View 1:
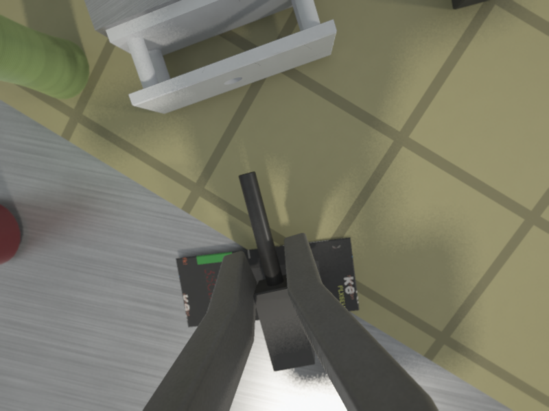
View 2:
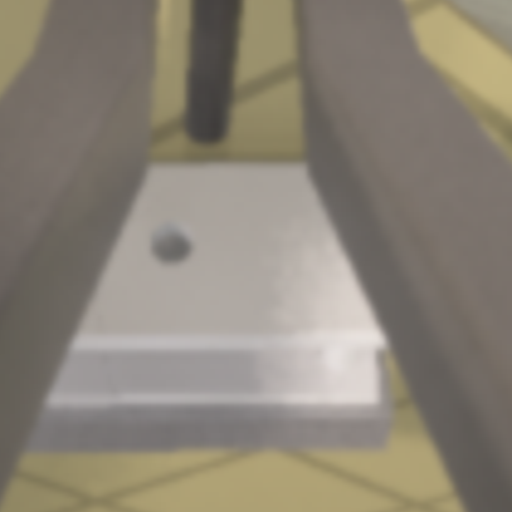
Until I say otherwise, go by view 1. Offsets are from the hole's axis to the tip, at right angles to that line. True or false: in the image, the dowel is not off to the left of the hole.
False
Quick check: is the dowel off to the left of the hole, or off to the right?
It's off to the left.
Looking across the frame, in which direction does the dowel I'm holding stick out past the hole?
To the left.
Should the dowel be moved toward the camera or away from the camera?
toward the camera
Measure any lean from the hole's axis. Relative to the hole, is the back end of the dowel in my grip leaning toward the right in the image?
No
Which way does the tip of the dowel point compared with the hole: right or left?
Right
